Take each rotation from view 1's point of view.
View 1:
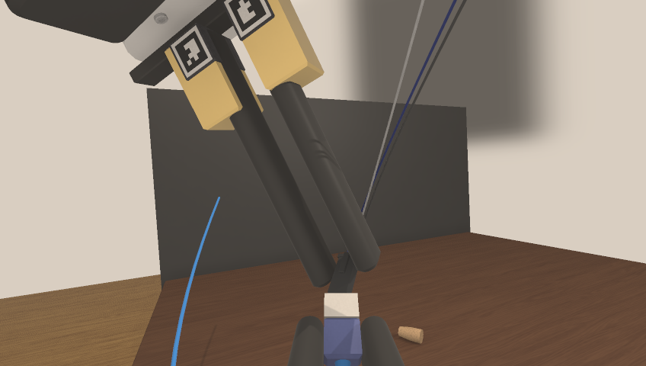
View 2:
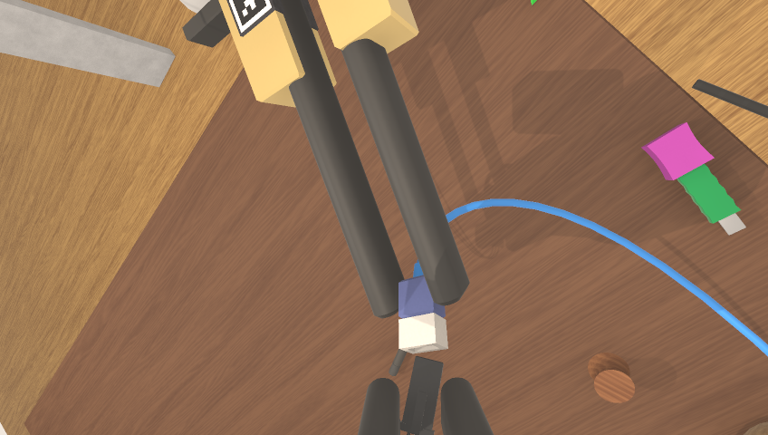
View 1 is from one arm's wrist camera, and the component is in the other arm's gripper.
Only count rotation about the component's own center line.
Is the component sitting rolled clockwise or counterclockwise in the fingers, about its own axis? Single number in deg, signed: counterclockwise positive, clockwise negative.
-7

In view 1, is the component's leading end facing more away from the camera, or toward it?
Toward
